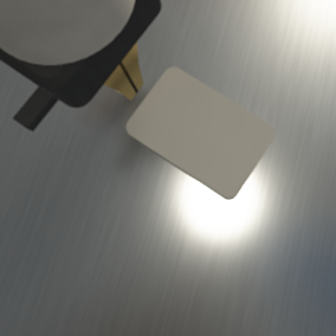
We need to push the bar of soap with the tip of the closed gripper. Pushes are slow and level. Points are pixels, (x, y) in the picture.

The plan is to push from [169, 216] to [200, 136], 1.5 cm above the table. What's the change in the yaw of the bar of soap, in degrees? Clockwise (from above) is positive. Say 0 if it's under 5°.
0
